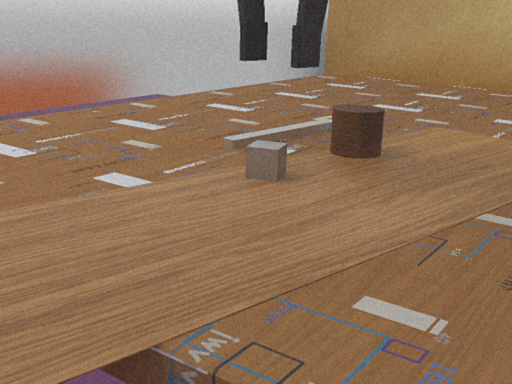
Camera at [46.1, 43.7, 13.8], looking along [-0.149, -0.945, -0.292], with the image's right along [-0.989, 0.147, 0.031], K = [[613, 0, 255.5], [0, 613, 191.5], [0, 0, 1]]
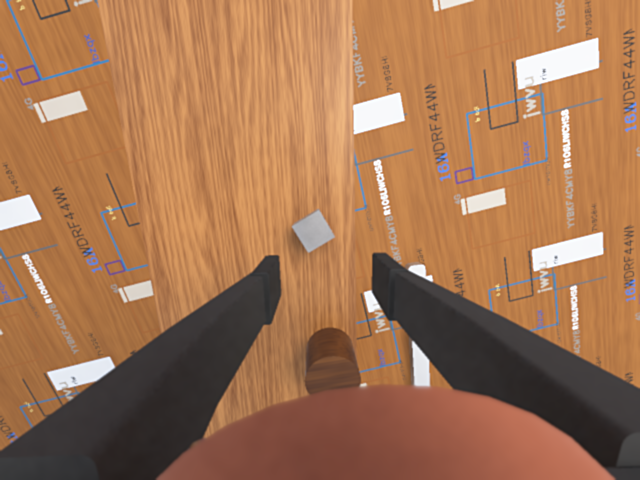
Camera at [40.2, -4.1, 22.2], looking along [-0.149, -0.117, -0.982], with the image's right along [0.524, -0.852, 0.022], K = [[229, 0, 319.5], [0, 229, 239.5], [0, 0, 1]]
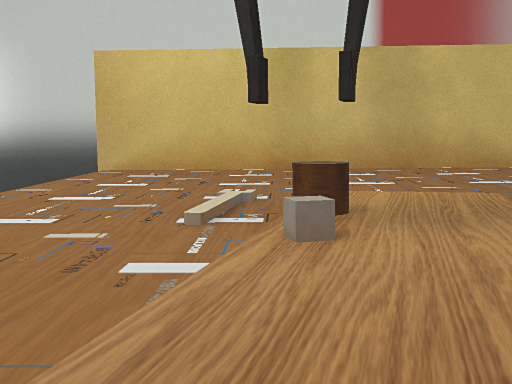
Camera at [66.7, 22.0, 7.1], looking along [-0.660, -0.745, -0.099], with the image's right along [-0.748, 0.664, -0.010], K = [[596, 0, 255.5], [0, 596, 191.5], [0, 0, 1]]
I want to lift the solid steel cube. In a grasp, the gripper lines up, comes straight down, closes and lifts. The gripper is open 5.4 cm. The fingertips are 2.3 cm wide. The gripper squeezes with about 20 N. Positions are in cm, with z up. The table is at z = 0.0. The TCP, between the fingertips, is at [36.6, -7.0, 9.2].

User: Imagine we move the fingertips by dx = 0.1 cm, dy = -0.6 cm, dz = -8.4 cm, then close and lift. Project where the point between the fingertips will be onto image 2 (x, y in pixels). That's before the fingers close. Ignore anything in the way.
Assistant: [327, 247]

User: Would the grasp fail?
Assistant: Yes.
